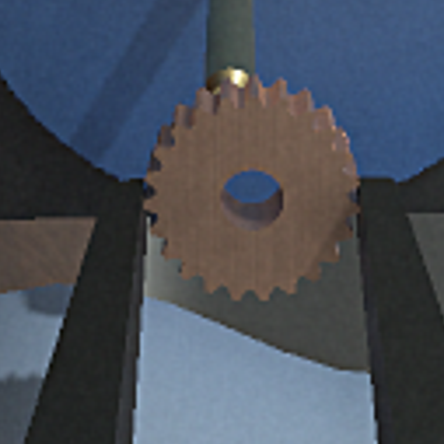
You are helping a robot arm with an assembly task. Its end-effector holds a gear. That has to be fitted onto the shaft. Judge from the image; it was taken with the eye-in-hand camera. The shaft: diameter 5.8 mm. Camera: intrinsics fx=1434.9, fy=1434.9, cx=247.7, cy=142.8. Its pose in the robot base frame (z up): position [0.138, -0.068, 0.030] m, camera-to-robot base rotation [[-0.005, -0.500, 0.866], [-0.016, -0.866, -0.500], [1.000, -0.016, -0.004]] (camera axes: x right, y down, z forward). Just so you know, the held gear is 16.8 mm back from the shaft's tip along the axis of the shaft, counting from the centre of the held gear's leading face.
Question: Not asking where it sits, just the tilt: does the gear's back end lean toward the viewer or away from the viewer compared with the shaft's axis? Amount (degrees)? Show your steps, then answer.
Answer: Leading end at [251, 174]
10 mm back along its center line: [252, 206]
If it were straight, that would be at [252, 229]
The difference has a component of 20.7 px toward the viewer
At about 8.83 px/mm, that's 20.7 / 8.83 = 2.3 mm
Its back end leans asin(2.3 / 10) = 13° that way, so its leading end points away from the viewer
Final answer: 13 deg toward
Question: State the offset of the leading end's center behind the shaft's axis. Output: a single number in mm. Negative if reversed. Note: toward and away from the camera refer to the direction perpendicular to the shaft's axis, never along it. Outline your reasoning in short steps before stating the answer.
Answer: Leading end at [251, 174], shaft at [229, 96]
Gap along the axis ≈ 16.8 mm
Pushed straight on, it lands at [250, 96]
Its miss has a component of 0.2 px toward the viewer
Scale that way ≈ 7.9 px/mm
Offset = 0.2 / 7.9 = 0.0 mm
Final answer: 0.0
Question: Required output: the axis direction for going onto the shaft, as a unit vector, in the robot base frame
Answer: [1.00, 0.00, 0.00]
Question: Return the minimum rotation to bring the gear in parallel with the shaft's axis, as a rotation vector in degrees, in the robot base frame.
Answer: [0, 0, 14]
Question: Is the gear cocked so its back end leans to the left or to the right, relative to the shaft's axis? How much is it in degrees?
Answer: 0 deg
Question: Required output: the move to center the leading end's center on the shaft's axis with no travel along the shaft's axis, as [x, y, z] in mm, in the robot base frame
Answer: [0.0, 0.0, -2.4]
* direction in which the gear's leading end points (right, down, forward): [0.00, -0.28, 0.96]
